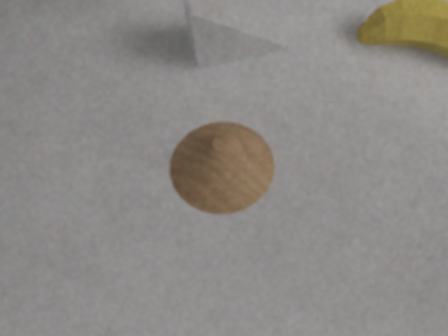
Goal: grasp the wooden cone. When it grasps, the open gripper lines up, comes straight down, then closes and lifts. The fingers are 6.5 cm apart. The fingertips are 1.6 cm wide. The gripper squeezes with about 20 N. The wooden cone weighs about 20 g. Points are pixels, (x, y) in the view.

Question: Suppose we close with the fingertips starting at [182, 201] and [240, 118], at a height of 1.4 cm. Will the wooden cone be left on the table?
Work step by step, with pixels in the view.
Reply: Way in: clear.
The fingers overlap it by 1.3 cm from their tips.
They meet a corner or a slope.
That's too steep for friction to hold.
Answer: Yes
